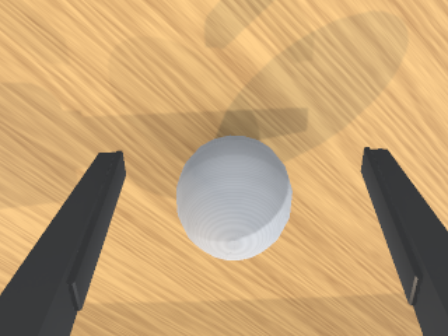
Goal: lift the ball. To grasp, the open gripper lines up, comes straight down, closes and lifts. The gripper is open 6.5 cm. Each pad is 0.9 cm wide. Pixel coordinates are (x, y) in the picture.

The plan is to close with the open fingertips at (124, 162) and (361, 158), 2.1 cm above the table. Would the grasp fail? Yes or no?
Yes
